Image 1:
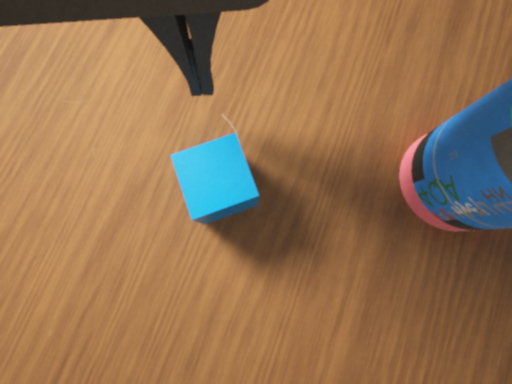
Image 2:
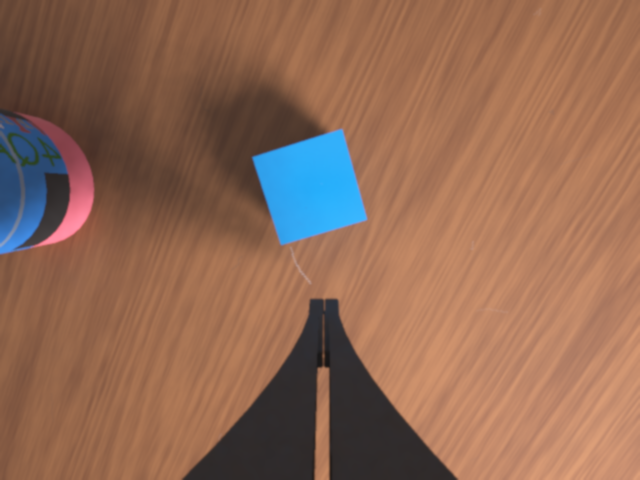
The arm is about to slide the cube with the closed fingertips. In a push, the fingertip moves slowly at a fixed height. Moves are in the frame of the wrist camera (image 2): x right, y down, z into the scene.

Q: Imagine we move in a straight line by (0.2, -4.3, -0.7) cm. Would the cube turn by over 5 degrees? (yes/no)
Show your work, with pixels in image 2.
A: The push goes from (324, 305) to (330, 205).
In image 2, it goes mostly up.
The center of mass is at (312, 188).
The push's line passes right of the center of mass.
Pushing up, right of the center of mass, turns it counterclockwise.
Answer: yes

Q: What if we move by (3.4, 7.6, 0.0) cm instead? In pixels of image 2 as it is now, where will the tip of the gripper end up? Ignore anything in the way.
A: (401, 477)

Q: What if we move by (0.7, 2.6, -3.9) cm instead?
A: (348, 414)

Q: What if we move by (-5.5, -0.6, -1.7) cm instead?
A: (182, 299)

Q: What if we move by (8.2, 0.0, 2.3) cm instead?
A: (481, 296)

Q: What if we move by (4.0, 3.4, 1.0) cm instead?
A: (409, 373)
